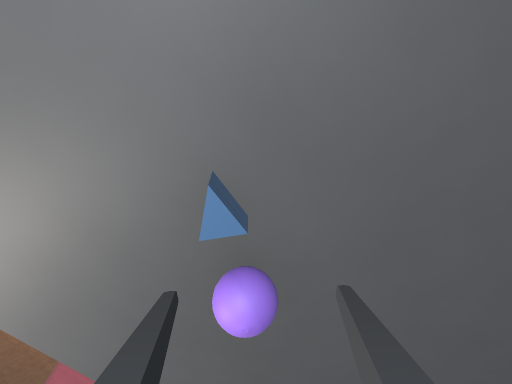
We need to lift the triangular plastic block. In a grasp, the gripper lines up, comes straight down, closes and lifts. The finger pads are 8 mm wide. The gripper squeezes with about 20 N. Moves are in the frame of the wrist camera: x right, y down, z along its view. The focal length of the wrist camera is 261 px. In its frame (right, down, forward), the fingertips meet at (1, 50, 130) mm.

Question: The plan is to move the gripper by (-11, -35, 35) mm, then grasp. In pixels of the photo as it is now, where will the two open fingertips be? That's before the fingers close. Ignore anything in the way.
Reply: (177, 218) and (302, 214)

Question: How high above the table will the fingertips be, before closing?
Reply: 12 mm

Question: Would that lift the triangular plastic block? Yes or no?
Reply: Yes

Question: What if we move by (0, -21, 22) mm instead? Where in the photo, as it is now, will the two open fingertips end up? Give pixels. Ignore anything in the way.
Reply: (188, 243) and (324, 239)

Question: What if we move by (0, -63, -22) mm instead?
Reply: (161, 162) and (352, 157)
